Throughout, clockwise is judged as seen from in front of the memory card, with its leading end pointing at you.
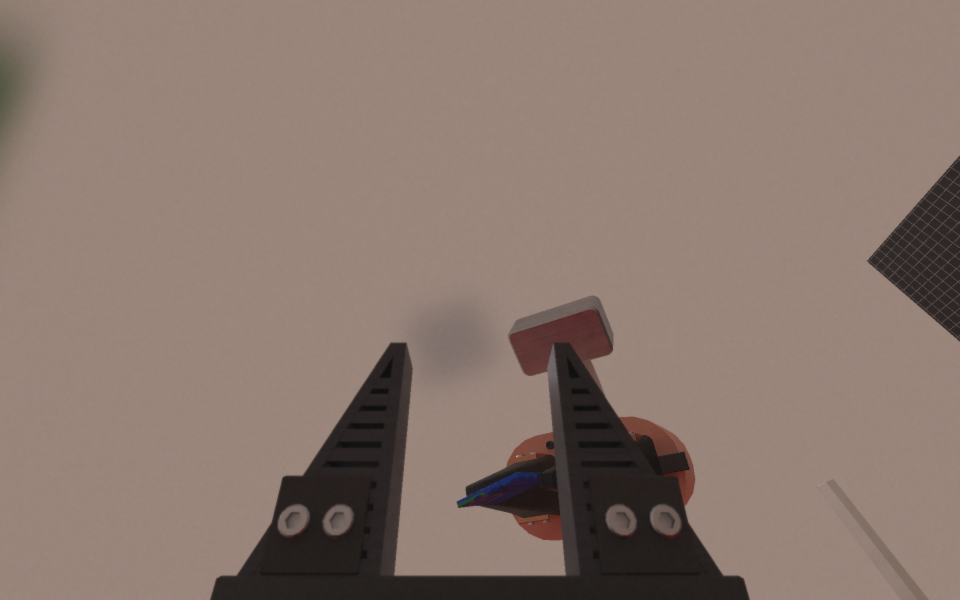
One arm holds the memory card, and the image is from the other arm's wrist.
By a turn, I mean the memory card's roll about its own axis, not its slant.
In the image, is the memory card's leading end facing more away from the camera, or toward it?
Toward
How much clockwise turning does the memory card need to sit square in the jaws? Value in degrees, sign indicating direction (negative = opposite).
13
